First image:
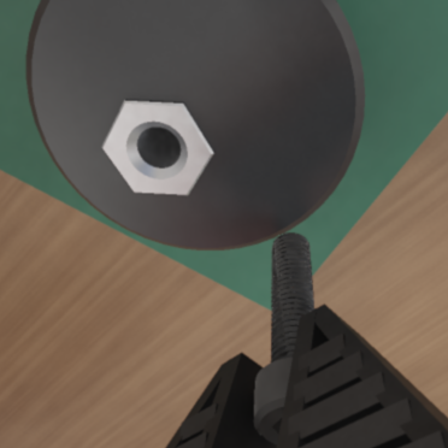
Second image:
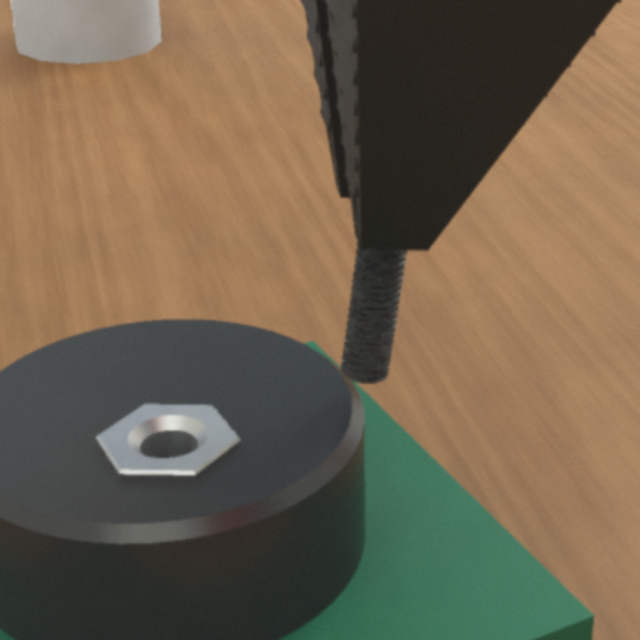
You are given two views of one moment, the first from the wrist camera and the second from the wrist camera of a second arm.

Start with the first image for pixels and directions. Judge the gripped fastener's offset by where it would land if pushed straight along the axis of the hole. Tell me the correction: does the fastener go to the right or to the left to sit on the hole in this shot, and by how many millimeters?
To the left, 30.9 millimeters

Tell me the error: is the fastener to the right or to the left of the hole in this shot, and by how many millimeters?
To the right, 30.9 millimeters

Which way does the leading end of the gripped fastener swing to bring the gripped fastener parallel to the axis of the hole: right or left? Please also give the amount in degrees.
4 deg right

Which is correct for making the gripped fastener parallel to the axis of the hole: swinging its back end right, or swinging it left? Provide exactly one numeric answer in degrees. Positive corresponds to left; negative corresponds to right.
4

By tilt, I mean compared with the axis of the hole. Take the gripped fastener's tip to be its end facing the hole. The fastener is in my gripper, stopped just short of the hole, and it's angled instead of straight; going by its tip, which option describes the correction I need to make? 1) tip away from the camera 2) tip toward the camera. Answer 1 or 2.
1

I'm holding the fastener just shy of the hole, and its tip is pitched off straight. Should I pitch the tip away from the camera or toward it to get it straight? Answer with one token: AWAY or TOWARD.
AWAY

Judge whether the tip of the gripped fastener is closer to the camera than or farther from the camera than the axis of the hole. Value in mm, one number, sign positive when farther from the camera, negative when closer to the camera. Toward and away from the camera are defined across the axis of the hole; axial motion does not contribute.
10.9

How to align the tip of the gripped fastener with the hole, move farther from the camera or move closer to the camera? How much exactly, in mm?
10.9 mm closer

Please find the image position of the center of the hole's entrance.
(156, 151)

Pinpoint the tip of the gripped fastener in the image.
(290, 246)

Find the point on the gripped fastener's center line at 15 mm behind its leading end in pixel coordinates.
(292, 298)

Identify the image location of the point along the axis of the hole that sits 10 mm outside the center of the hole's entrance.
(143, 171)

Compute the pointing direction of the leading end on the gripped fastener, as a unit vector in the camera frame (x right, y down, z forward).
[0.00, -0.59, 0.81]

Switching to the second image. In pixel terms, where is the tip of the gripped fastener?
(364, 371)

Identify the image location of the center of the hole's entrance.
(168, 436)

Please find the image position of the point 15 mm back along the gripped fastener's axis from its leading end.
(376, 290)

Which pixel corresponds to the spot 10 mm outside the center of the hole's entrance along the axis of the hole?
(163, 379)

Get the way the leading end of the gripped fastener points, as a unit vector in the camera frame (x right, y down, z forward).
[-0.15, 0.85, 0.50]

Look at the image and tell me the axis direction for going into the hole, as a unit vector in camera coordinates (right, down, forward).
[-0.02, 0.88, 0.48]

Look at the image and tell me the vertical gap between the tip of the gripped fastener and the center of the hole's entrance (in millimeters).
3.5

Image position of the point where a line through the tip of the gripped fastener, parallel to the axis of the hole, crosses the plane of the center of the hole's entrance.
(364, 390)

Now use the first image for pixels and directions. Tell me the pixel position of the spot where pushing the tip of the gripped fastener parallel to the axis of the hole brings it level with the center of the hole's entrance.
(291, 237)

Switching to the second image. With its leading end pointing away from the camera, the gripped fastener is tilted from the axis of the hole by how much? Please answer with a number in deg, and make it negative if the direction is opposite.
2

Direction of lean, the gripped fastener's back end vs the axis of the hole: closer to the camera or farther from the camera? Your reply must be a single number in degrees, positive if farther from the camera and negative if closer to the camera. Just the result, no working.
-2

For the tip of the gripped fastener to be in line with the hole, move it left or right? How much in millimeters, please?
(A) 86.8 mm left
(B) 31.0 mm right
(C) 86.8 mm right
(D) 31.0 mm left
D

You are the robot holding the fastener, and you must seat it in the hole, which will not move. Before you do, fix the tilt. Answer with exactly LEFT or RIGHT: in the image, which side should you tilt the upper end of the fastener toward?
LEFT

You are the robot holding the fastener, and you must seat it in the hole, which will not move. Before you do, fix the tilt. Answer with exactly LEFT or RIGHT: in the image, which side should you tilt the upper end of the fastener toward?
LEFT
